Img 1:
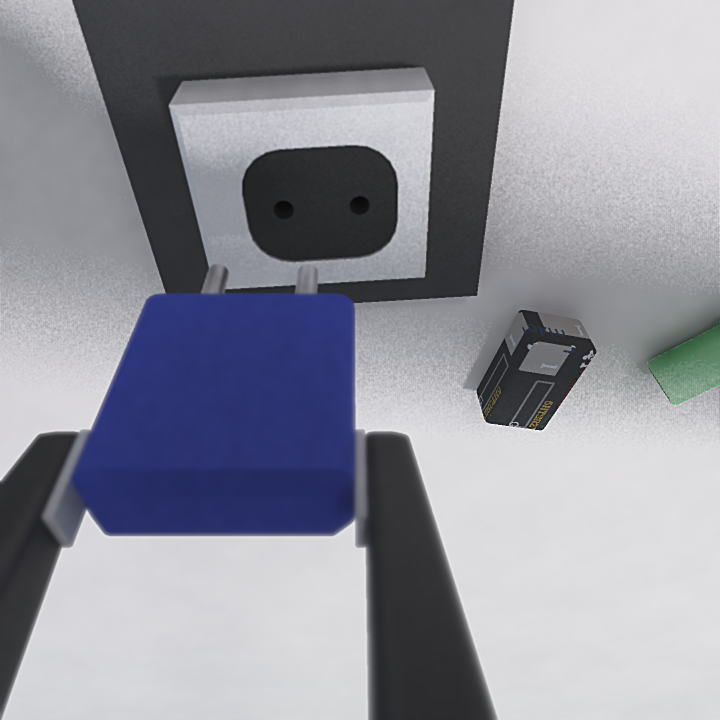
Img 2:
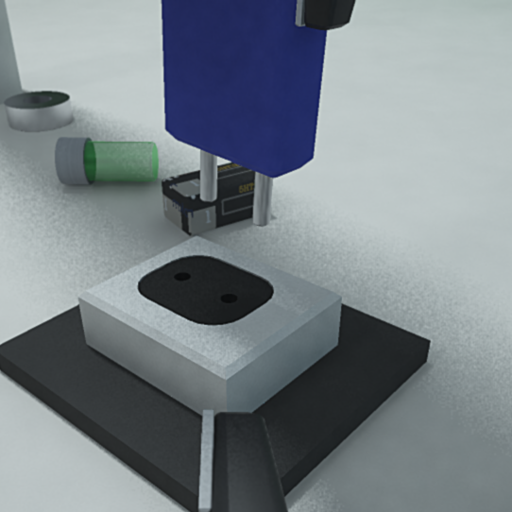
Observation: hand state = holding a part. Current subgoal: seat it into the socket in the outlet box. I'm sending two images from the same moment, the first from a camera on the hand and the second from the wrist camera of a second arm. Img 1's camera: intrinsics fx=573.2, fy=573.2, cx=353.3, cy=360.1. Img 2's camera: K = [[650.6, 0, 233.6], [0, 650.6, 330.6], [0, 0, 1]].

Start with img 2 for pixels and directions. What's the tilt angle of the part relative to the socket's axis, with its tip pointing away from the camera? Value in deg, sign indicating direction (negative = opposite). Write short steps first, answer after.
If it were straight, the part would be seen about 65° from end-on
It's seen about 65° from end-on
Its back end leans 65 - 65 = 0°
Final answer: 0
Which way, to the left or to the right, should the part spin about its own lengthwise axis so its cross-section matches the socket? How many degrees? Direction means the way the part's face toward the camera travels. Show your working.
Across its tip, its midline runs from (202, 196) to (267, 226)
Matched to the socket, that would run from (201, 197) to (268, 225)
So it's rolled about 2° to the left
Final answer: Right, 2°
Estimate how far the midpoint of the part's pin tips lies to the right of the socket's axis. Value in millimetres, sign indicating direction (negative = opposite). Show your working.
Tip at (233, 211), socket at (205, 287)
Gap along the axis ≈ 28.0 mm
Pushed straight in, it lands at (235, 302)
Its miss has a component of 30.2 px to the right
Scale that way ≈ 3.48 px/mm
Offset = 30.2 / 3.48 = 8.7 mm
Final answer: 8.7
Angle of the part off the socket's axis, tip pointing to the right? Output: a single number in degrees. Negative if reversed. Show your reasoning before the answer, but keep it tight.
Tip at (233, 211)
30 mm back along its center line: (238, 91)
If it were straight, that would be at (231, 90)
The difference has a component of 6.5 px to the right
At about 4.34 px/mm, that's 6.5 / 4.34 = 1.5 mm
Its back end leans asin(1.5 / 30) = 3° that way, so its tip points to the left
Final answer: -3
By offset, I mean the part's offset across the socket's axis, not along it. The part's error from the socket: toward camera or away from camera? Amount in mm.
Toward camera, 9.0 mm.
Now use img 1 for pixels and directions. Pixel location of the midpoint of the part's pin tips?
(263, 271)
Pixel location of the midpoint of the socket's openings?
(321, 207)
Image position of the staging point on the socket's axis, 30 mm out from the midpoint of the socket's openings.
(322, 274)
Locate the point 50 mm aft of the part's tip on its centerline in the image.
(225, 463)
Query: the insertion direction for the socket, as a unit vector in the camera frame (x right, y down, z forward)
[-0.04, -0.67, 0.74]
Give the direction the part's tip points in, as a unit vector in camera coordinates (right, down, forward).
[0.00, -0.69, 0.72]
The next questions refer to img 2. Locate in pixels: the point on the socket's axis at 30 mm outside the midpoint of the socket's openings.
(200, 190)
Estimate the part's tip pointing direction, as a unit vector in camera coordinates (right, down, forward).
[-0.03, 0.81, 0.58]
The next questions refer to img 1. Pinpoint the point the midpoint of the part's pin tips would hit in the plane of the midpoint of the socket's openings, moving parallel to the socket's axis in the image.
(271, 209)
